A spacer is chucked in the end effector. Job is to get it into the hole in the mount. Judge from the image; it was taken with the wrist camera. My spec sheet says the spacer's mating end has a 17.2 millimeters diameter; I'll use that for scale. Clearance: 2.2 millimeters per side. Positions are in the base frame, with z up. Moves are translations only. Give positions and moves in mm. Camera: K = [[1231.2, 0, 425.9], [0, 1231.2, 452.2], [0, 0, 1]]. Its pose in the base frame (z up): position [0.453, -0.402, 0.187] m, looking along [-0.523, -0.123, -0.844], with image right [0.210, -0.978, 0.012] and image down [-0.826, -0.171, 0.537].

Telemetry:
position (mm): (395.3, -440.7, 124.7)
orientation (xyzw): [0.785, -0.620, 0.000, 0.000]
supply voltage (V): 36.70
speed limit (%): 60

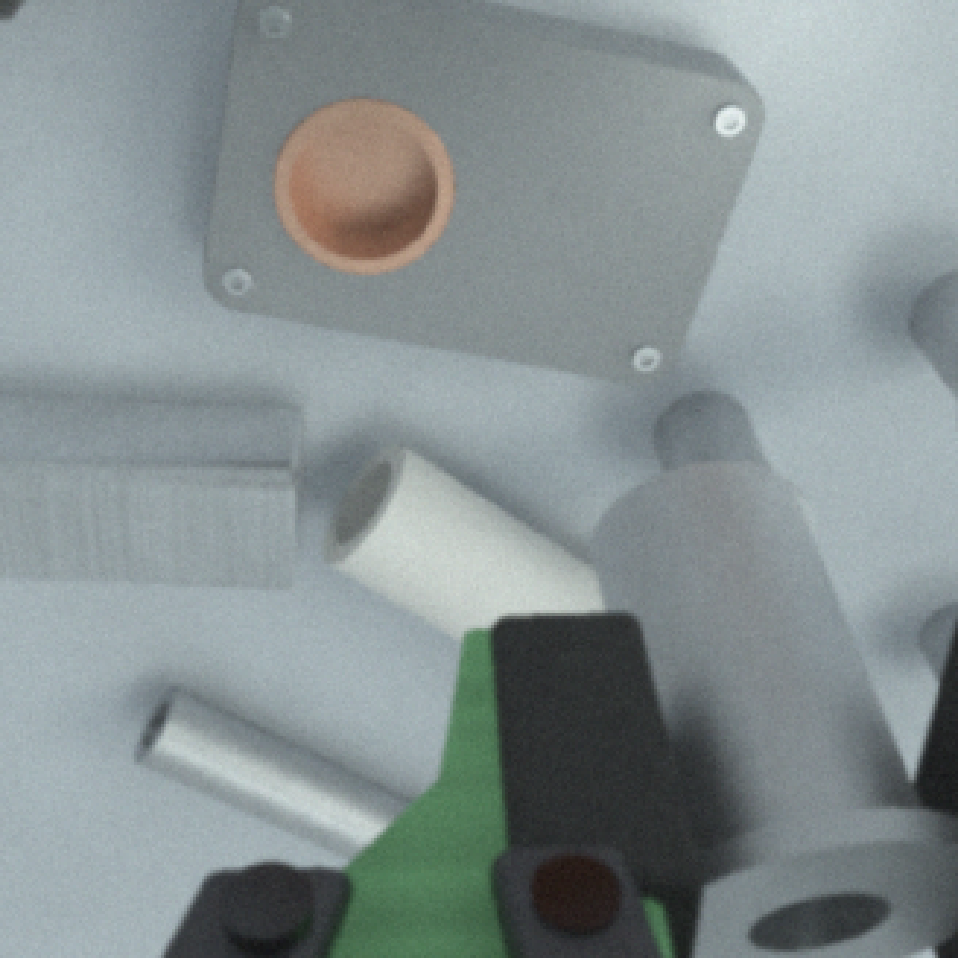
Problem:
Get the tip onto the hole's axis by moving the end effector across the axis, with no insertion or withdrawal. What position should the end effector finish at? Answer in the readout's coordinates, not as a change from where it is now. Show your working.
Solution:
Now at (395.3, -440.7, 124.7)
Move by (-10.6, 28.2, 0.0)
x: 395.3 - 10.6 = 384.7
y: -440.7 + 28.2 = -412.5
z: 124.7 + 0.0 = 124.7
Answer: (384.7, -412.5, 124.7)

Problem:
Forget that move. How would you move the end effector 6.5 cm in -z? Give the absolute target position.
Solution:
(395.3, -440.7, 59.7)

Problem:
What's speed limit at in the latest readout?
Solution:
60%
